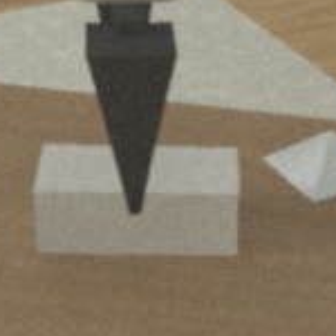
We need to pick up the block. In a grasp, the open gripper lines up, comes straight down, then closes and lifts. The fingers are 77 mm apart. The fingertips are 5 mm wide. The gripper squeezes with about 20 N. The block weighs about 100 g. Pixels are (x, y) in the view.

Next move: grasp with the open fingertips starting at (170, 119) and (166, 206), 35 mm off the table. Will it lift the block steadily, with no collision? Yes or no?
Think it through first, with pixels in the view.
Way in: clear.
Between the pads: nothing. They close 3 mm short of it.
Answer: No
